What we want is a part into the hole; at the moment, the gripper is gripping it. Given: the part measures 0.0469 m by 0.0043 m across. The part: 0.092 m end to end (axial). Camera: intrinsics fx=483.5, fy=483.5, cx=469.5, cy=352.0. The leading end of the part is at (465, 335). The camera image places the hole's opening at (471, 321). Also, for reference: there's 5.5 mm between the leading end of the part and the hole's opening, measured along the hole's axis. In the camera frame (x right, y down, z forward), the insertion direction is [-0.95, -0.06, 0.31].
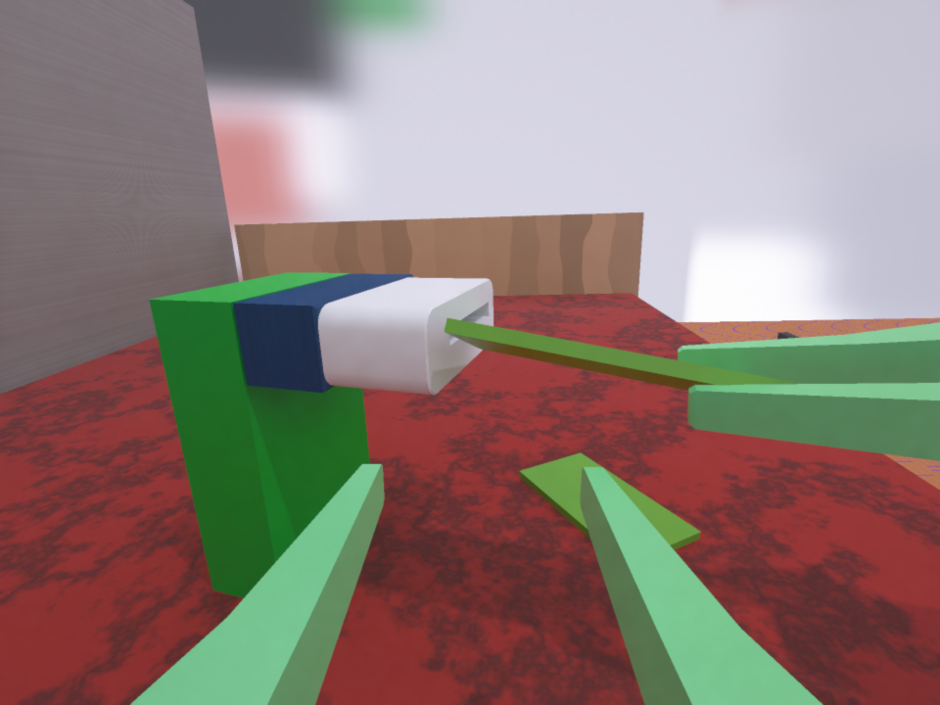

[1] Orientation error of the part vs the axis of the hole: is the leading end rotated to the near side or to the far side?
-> near side

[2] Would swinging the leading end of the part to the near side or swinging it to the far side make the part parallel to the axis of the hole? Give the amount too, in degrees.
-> 2° to the far side

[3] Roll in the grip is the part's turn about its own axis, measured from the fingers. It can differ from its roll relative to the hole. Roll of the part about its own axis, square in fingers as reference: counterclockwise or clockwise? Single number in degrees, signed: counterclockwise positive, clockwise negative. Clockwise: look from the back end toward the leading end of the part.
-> -22

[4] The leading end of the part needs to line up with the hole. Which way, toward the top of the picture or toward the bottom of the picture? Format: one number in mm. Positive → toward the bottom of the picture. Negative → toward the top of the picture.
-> -5

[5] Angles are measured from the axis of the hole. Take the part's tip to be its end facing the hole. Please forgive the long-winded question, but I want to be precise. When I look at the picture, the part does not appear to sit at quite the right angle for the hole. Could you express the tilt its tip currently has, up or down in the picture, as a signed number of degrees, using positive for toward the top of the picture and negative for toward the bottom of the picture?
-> +8°

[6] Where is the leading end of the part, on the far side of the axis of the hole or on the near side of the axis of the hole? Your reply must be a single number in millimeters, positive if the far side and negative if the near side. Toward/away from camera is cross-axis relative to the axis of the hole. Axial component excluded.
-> -23

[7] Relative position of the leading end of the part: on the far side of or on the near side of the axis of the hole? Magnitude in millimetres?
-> 23 mm to the near side

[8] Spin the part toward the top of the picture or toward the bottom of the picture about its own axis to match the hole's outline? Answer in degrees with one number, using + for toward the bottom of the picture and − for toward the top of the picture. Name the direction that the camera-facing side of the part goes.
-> +22

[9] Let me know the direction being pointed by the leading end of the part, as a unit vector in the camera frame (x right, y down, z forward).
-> [-0.95, -0.19, 0.26]

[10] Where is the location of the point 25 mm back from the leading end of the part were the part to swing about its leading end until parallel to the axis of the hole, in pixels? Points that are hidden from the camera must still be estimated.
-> (537, 339)

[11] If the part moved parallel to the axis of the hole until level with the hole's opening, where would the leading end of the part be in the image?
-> (450, 334)
